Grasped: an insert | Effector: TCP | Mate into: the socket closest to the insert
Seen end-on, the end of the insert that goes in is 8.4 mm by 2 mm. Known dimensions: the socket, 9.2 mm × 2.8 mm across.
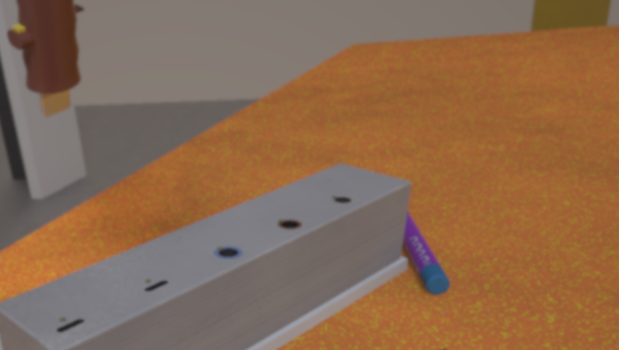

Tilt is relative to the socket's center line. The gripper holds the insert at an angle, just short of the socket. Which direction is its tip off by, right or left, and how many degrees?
Left, 2 degrees
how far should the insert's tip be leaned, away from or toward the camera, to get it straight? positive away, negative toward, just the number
-17°
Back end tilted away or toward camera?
toward
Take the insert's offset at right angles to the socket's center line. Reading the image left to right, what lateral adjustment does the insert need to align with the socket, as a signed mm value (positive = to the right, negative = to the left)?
-5 mm
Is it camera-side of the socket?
No.
